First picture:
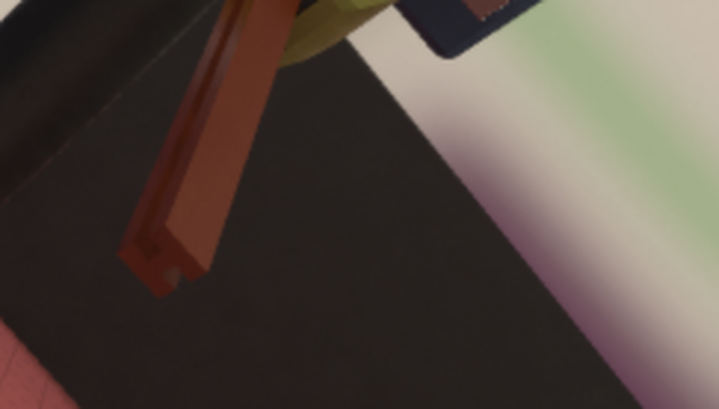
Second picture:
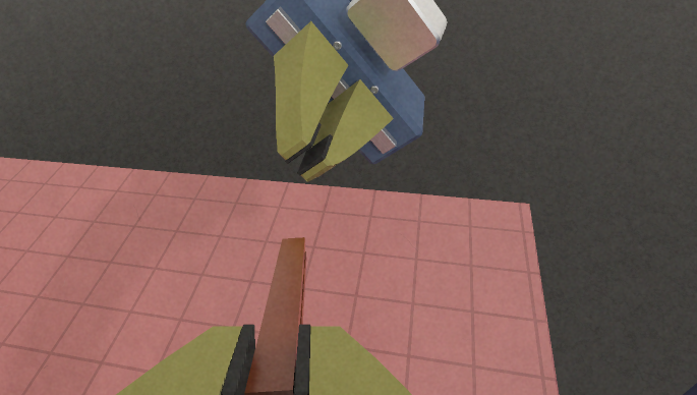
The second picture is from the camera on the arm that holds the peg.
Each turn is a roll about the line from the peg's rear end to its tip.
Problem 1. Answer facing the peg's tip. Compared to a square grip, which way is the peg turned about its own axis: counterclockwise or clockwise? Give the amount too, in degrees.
clockwise, 4°
